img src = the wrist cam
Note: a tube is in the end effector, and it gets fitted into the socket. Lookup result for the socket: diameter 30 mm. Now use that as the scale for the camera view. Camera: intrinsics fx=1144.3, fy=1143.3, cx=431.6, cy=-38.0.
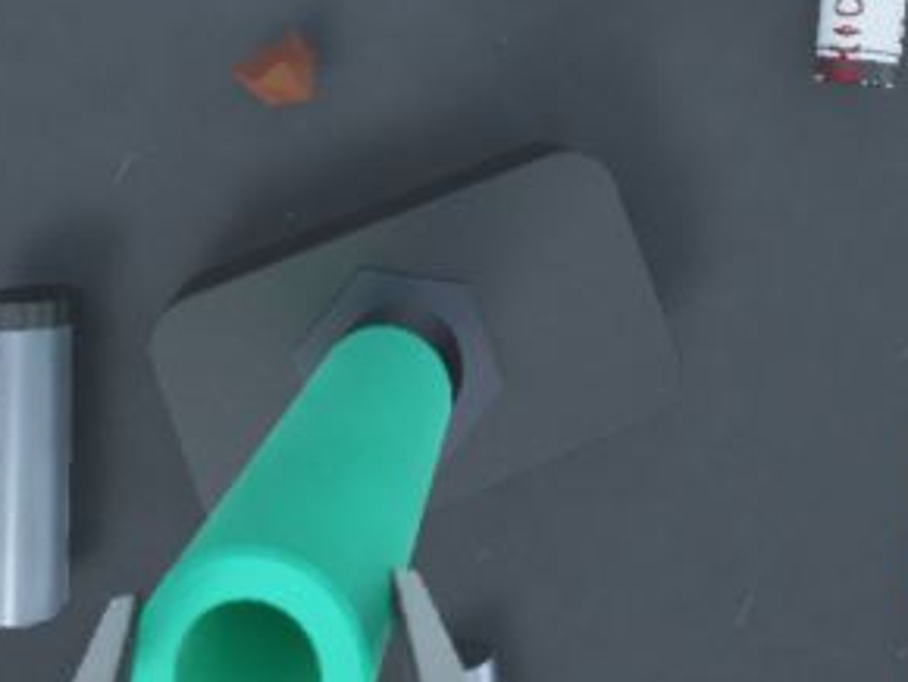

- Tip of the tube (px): (383, 396)
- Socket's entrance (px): (398, 370)
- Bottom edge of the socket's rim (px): (398, 437)
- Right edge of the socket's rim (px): (463, 368)
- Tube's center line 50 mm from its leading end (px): (339, 486)
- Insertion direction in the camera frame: [-0.09, 0.09, 0.99]
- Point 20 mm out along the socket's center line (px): (403, 395)
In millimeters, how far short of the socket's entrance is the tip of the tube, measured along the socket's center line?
Hard to tell from nearly end-on: probably 3 to 32 mm. A look from the side would settle it.
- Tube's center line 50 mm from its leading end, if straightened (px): (396, 483)
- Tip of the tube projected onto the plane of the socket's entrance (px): (378, 367)
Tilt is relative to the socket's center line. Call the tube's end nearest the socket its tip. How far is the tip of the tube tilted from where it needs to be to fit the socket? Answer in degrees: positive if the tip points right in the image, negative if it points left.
+11°
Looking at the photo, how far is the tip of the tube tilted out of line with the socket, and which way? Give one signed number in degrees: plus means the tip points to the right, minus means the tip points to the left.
11°
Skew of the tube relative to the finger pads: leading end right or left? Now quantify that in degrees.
Right, 14°
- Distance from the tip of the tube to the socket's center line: 4.6 mm
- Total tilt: 11°
